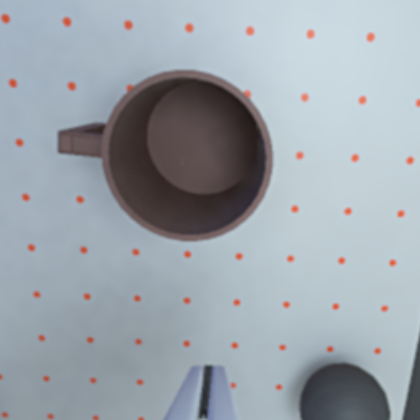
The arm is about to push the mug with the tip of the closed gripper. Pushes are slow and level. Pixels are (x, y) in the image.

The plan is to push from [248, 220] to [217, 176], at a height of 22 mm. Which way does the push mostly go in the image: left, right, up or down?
up

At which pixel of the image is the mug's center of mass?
[188, 145]

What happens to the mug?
It slides along with almost no turn.
